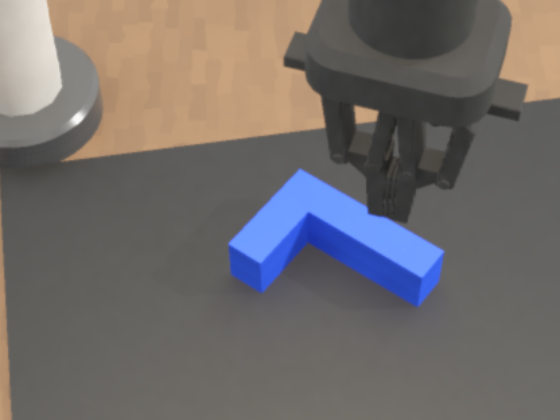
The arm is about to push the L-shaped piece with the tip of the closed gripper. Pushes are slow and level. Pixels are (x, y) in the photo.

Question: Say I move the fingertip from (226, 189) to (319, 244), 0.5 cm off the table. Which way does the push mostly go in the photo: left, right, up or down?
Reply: right

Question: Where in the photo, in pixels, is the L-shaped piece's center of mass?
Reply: (330, 239)

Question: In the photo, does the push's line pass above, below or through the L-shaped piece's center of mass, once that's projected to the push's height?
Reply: Through it

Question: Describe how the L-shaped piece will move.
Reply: It slides along with almost no turn.
